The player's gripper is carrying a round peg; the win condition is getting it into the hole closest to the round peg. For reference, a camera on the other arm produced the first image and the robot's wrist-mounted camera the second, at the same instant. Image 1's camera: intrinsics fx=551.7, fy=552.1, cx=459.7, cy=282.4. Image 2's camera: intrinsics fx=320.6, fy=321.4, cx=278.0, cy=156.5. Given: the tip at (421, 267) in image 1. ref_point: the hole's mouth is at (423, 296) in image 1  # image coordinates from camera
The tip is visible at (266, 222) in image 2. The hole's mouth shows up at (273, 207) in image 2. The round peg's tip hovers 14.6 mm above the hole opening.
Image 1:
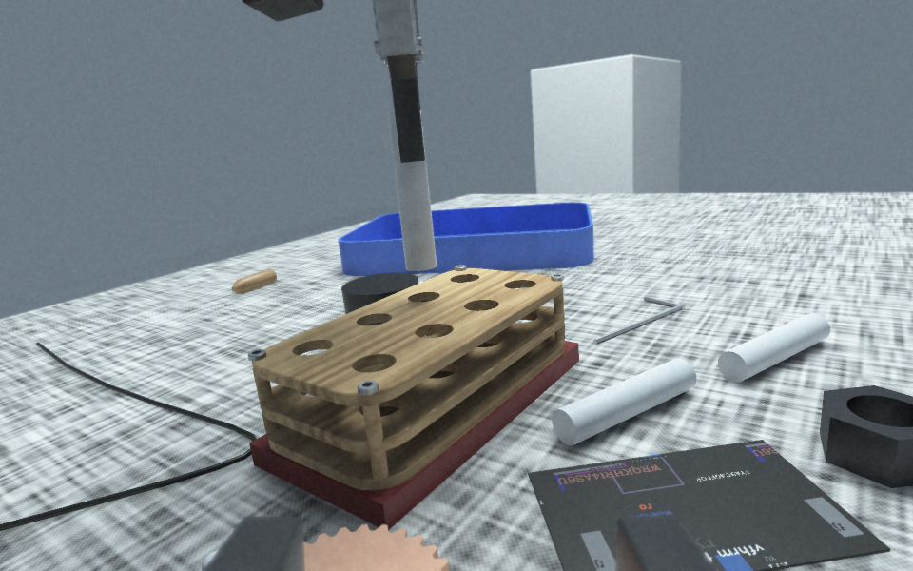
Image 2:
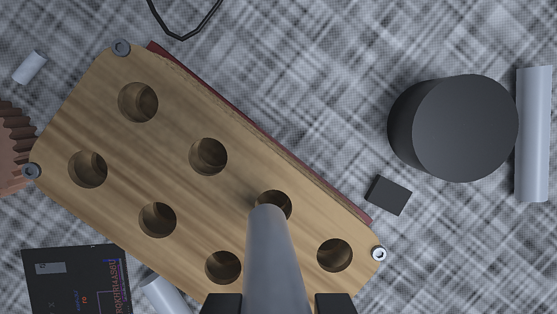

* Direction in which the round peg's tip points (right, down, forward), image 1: [0.09, 0.97, 0.24]
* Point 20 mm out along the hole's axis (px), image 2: (274, 226)

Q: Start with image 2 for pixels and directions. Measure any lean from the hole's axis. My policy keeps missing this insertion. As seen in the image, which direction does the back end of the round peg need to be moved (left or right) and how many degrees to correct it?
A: Left, 2.1 degrees

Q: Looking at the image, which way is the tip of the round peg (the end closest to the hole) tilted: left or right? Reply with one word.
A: left
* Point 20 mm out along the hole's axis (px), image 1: (419, 254)
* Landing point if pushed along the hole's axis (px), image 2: (266, 209)
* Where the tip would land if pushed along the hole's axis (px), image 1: (425, 298)
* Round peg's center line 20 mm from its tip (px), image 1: (416, 223)

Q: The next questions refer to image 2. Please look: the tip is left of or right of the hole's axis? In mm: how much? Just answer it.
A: 2.6 mm left

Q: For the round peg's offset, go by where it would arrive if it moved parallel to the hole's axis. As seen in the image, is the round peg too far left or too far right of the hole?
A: Too far left
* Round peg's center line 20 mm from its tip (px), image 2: (269, 247)

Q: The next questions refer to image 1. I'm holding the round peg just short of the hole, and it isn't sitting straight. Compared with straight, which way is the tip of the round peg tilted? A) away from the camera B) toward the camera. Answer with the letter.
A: B

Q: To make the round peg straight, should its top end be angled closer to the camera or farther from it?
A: It should be angled closer to the camera.
